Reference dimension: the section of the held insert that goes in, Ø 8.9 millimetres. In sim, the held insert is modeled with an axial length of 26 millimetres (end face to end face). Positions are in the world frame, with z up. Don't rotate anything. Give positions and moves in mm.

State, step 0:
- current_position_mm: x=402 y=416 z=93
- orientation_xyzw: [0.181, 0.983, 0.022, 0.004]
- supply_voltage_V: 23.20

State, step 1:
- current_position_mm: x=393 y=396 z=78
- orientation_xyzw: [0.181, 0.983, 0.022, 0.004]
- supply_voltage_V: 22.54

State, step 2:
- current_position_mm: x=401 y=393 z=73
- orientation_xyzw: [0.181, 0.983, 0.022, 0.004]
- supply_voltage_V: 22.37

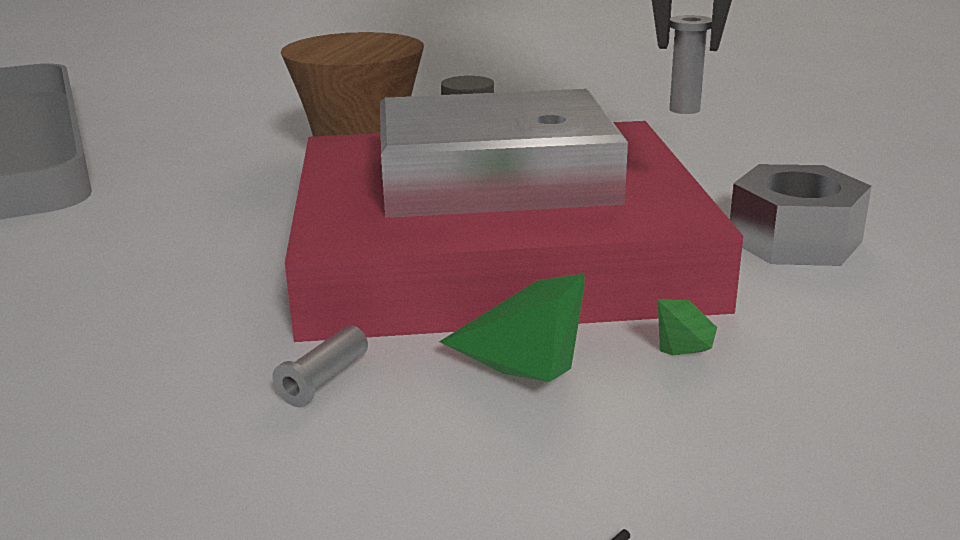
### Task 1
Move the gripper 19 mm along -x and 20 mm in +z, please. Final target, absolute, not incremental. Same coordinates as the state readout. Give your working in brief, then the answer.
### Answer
Now at x=401 y=393 z=73
Move by x=-19 y=0 z=20
x: 401 - 19 = 382
y: 393 + 0 = 393
z: 73 + 20 = 93
Answer: x=382 y=393 z=93

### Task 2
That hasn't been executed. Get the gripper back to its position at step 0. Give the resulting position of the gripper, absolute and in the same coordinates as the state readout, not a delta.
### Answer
x=402 y=416 z=93
